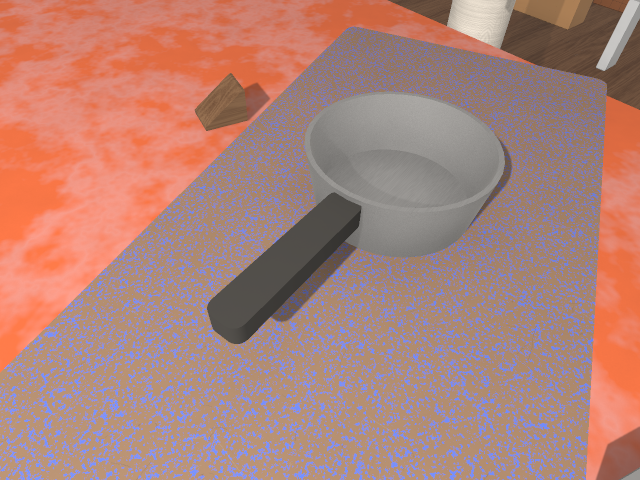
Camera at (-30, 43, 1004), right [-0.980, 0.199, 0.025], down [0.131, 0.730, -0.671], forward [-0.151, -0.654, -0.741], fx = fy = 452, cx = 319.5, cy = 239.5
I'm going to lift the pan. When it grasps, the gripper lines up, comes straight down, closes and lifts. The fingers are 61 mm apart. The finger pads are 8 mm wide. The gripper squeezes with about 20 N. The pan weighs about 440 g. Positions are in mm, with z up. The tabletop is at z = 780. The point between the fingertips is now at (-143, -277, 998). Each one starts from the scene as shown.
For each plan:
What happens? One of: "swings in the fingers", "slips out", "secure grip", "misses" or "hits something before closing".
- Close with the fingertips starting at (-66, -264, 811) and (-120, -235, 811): swings in the fingers
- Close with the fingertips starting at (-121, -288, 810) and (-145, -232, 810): swings in the fingers
